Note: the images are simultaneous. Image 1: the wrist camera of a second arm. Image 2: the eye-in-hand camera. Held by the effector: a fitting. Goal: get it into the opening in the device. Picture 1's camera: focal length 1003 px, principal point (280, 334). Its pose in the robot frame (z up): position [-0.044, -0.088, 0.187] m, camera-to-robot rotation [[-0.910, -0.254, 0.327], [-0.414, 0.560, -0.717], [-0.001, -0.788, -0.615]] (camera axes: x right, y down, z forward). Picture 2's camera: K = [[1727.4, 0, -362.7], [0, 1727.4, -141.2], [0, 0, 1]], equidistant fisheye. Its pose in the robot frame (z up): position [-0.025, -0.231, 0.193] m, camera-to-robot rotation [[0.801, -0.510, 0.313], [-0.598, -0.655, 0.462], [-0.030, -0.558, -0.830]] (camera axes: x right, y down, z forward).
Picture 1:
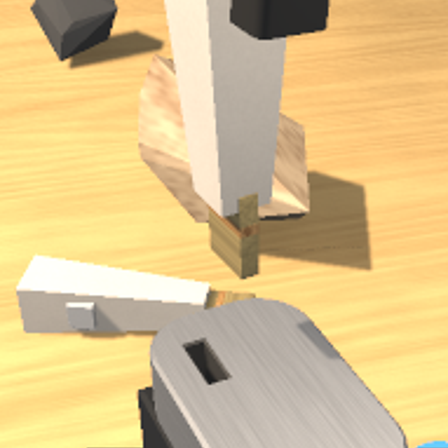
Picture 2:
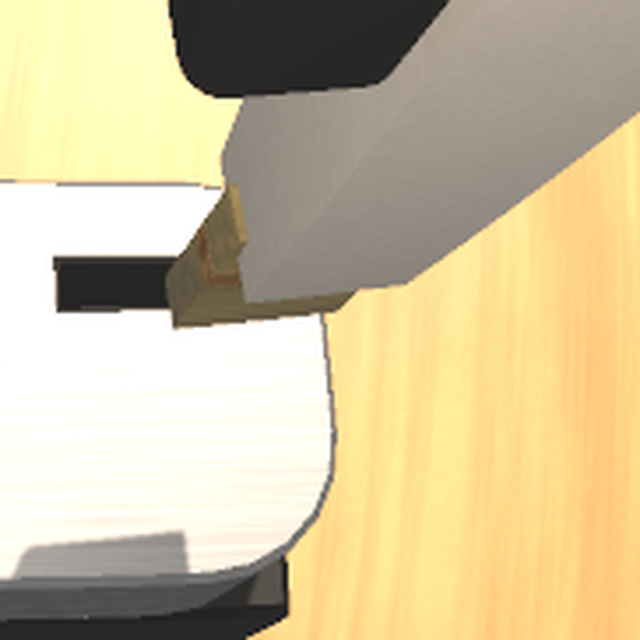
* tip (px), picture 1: (234, 261)
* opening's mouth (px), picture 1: (206, 360)
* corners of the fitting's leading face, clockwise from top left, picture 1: (211, 249), (228, 244), (258, 274), (241, 280)
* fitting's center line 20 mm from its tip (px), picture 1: (231, 164)
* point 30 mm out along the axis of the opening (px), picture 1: (198, 226)
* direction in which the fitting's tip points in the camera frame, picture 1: [0.00, 0.79, 0.62]
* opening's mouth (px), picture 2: (136, 282)
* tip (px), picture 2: (250, 297)
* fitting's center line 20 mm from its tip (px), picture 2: (345, 181)
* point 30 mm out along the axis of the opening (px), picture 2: (240, 121)
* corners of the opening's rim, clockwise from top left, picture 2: (59, 260), (208, 259), (212, 305), (61, 306)
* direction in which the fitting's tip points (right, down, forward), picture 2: [0.03, 0.56, 0.83]
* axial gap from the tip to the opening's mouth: 18 mm
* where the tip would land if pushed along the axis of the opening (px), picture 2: (183, 376)
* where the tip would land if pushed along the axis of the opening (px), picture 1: (237, 339)
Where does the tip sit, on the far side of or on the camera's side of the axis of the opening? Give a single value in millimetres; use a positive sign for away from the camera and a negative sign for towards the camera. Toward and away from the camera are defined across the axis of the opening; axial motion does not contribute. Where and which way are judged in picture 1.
6
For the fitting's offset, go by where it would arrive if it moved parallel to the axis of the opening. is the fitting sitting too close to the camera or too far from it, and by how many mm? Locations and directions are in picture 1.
too far from the camera, 6 mm
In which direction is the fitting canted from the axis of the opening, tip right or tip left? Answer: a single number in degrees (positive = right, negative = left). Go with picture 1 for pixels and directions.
0
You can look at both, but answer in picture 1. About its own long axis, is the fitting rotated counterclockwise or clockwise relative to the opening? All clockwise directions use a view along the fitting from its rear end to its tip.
counterclockwise
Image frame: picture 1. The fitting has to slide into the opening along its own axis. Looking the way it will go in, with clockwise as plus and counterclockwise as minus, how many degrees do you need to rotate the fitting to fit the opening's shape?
+5°
